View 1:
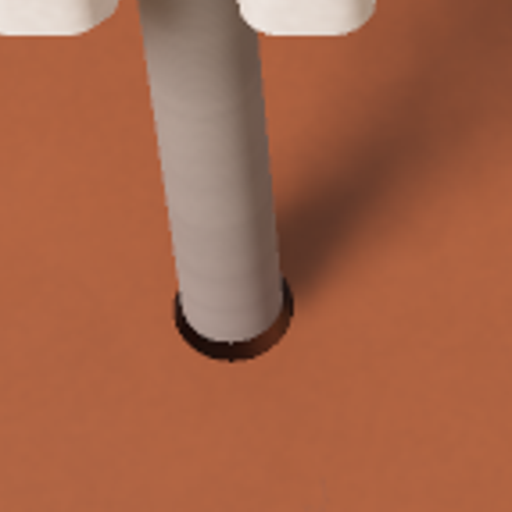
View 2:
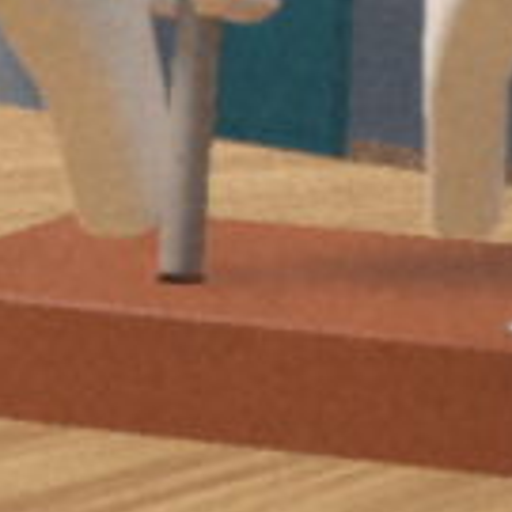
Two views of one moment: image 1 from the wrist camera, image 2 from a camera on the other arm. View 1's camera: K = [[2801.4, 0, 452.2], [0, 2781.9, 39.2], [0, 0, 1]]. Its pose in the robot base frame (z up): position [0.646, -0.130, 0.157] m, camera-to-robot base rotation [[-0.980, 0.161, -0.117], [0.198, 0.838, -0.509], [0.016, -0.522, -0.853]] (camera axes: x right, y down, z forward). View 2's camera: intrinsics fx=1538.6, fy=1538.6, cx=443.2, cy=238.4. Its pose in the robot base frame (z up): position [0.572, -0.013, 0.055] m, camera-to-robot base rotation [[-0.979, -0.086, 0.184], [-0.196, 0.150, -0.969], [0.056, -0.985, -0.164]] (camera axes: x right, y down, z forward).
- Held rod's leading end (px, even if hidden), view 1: (232, 305)
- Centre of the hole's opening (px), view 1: (233, 307)
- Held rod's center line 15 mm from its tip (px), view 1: (214, 152)
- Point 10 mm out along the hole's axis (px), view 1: (223, 224)
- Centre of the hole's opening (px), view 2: (180, 279)
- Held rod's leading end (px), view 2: (180, 276)
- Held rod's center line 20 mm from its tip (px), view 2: (191, 122)
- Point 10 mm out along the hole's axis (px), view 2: (182, 203)
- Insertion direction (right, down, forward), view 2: [-0.06, 0.98, 0.16]
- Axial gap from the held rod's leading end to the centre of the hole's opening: 0.03 cm
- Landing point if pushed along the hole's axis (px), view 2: (180, 279)
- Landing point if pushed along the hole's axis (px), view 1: (233, 308)

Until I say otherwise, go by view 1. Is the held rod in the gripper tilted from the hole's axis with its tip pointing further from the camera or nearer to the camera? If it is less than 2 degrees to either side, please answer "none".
Nearer

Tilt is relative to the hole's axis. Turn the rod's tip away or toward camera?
away

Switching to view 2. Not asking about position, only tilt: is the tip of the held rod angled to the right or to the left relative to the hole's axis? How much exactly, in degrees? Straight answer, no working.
2 degrees left
